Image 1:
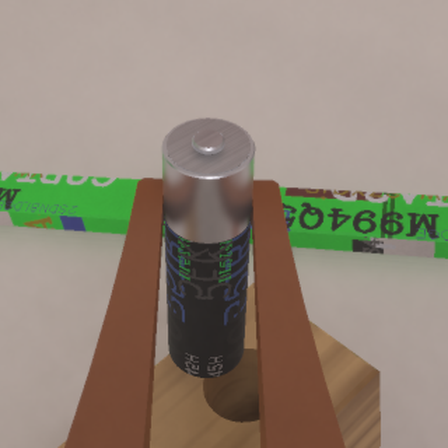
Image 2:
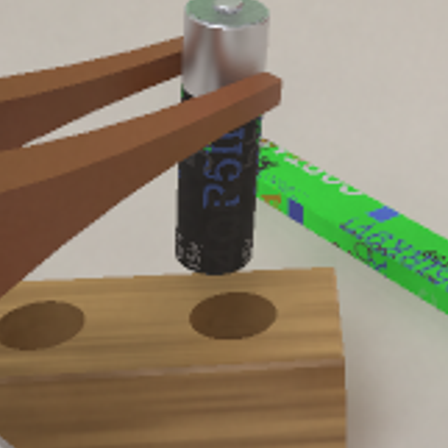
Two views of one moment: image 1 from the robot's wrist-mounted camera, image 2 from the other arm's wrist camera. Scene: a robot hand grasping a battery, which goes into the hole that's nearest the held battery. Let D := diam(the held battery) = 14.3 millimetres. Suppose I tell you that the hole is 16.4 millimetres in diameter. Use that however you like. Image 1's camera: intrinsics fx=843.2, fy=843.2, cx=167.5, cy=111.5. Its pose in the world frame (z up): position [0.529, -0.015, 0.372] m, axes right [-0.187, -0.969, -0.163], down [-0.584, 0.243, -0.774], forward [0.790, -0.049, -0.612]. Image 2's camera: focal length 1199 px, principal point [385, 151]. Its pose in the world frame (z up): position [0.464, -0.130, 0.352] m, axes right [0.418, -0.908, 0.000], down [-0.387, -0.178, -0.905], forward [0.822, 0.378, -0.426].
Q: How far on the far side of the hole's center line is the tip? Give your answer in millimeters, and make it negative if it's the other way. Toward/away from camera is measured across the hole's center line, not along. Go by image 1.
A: 2.8
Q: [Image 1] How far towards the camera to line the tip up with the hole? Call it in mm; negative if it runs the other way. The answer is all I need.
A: 2.8
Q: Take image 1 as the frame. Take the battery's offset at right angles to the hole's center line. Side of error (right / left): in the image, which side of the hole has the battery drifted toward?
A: Left
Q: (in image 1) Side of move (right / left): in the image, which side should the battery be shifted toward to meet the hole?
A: Right
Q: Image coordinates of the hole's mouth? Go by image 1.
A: [244, 383]
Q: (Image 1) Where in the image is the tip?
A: [206, 346]
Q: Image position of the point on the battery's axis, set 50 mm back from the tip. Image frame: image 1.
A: [208, 145]
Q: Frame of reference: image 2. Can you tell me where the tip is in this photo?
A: [213, 254]
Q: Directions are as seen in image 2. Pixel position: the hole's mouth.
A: [233, 315]
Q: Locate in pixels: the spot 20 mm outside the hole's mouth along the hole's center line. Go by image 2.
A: [227, 221]
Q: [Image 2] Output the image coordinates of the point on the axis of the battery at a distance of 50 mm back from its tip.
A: [227, 8]
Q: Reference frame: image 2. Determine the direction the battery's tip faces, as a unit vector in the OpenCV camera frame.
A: [-0.12, 0.86, 0.49]
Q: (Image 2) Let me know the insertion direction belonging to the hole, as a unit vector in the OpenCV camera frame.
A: [0.00, 0.90, 0.43]
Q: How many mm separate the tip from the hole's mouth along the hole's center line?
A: 10.1 mm
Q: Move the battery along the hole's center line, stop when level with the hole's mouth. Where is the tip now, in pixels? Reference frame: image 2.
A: [216, 300]
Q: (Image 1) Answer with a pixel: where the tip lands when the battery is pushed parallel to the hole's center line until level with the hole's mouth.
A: [213, 377]
